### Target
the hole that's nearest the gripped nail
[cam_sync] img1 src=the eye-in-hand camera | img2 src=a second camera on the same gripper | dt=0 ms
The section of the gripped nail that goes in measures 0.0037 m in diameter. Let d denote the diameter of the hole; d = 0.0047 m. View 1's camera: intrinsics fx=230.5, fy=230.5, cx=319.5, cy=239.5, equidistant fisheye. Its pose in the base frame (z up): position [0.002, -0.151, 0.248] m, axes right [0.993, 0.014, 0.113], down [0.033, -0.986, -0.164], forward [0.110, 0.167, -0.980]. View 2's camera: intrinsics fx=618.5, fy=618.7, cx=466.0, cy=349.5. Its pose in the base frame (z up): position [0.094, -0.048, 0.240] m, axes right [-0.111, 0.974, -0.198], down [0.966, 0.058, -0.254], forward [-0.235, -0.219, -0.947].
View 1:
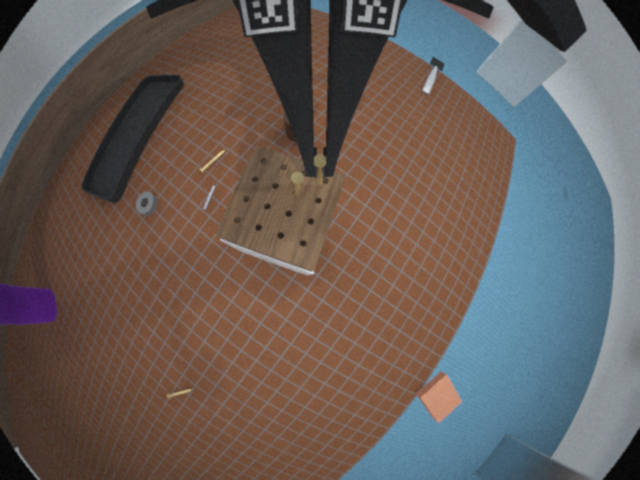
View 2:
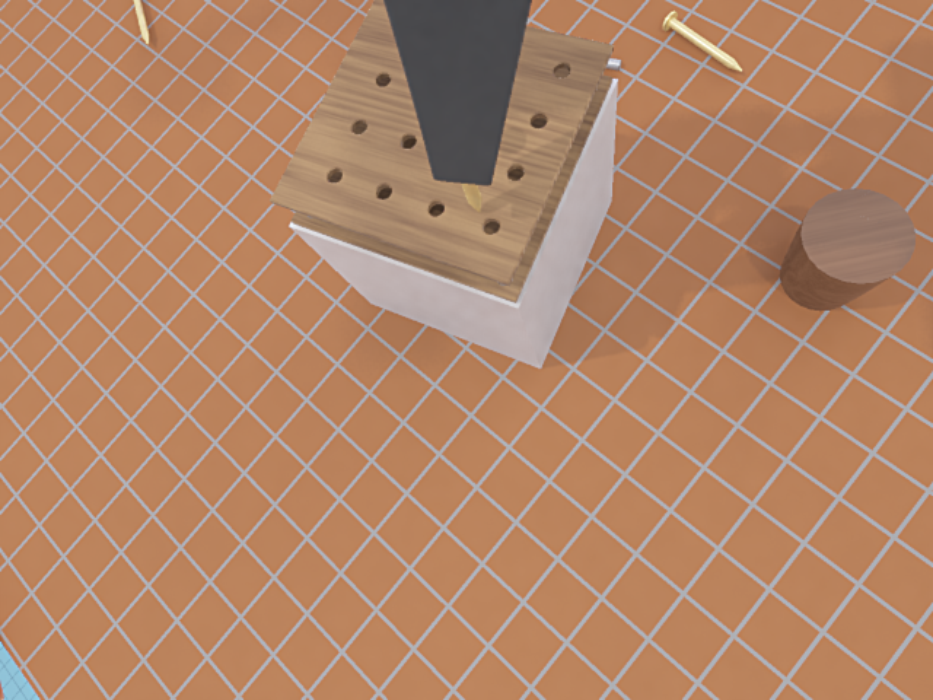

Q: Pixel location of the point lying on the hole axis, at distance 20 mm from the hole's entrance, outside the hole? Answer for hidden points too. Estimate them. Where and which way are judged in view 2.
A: (477, 188)
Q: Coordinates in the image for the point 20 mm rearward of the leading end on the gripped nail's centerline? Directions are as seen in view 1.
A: (319, 174)
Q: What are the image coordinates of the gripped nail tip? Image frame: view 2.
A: (479, 211)
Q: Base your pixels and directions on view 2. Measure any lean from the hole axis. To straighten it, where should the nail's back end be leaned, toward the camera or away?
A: It should be leaned toward the camera.
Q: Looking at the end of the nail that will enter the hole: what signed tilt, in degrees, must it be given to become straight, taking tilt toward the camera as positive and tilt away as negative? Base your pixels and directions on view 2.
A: -7°
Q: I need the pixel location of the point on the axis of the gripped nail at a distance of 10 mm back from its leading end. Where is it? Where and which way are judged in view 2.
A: (471, 189)
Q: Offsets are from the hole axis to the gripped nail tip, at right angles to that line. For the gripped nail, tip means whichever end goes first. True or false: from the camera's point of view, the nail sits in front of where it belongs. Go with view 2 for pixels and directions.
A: False
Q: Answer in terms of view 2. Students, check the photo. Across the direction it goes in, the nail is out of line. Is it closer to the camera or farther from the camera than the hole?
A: Farther
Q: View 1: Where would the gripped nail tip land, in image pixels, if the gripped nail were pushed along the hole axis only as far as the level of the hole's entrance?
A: (319, 185)
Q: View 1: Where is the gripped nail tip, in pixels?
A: (319, 184)
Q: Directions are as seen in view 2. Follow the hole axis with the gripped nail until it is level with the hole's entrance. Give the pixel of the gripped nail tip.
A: (479, 211)
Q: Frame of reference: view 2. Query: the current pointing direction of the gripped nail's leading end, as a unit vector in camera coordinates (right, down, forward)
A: [0.22, 0.36, 0.90]
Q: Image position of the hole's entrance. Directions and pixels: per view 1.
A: (325, 180)
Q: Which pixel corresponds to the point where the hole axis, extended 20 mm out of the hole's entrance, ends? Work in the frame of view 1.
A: (329, 168)
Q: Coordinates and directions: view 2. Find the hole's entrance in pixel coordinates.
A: (490, 225)
